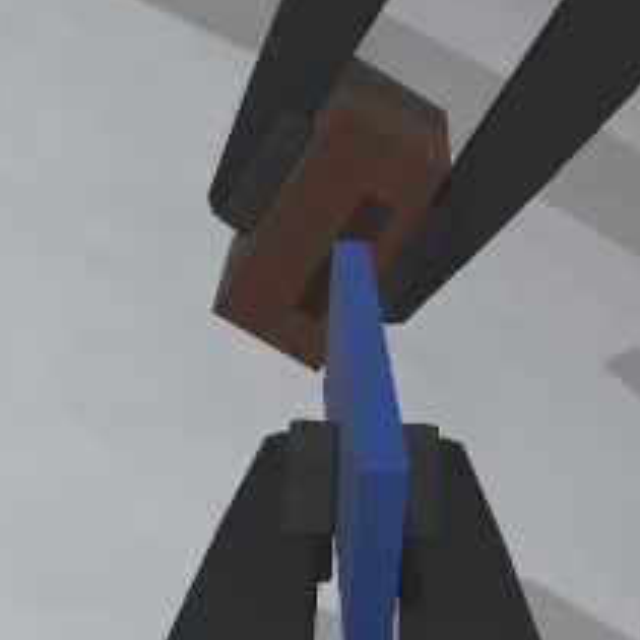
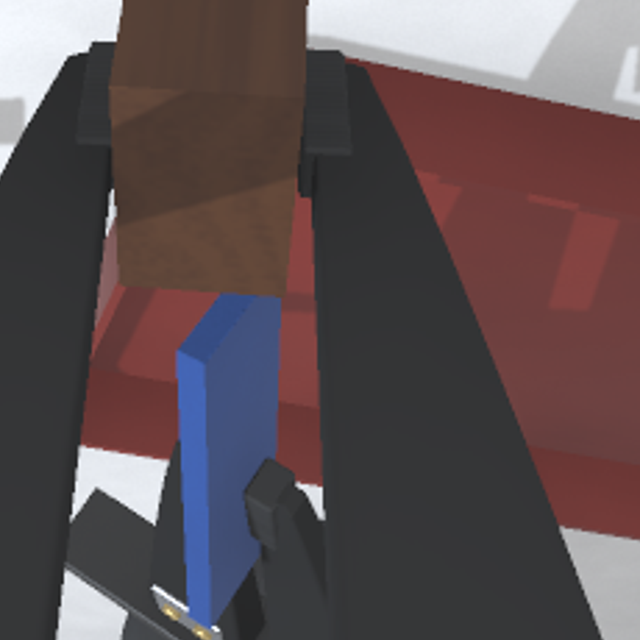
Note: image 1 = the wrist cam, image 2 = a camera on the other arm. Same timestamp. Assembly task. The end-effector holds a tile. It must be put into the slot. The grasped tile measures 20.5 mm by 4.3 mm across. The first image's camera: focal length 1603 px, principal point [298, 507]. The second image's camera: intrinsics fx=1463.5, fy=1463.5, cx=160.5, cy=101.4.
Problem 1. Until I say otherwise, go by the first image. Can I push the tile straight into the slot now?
No. Tilt the tile's rear end 4° left and 3° away from the camera, pivoting on its tip. Twist it 27° clockwise, as seen from its rear end. Move the tile 0.8 mm left and 1.8 mm away from the camera. Then push it straight in.
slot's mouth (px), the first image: [343, 259]
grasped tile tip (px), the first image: [344, 316]
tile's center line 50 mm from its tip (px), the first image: [364, 473]
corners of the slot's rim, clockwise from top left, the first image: [367, 192], [395, 209], [320, 324], [292, 308]
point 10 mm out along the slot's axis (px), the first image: [341, 283]
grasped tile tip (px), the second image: [230, 304]
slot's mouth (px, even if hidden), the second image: [238, 163]
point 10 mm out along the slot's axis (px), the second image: [235, 215]
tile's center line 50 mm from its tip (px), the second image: [231, 506]
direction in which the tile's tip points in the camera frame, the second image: [-0.03, -0.73, -0.68]
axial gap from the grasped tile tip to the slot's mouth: 26.8 mm
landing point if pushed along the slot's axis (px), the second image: [237, 176]
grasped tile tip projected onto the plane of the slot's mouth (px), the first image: [349, 248]
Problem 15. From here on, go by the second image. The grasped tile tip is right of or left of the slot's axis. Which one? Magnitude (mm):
left, 0.1 mm
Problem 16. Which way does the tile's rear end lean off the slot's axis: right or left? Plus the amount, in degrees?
right, 2°
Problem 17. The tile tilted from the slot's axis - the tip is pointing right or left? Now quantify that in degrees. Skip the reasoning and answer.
left, 2°
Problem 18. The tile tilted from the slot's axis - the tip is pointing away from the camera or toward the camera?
away
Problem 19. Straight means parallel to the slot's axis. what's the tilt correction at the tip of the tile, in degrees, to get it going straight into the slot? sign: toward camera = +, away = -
+4°
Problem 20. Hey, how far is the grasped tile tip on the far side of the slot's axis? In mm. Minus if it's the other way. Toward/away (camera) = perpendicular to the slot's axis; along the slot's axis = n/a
-2.0
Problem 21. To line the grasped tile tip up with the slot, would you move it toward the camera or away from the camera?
away
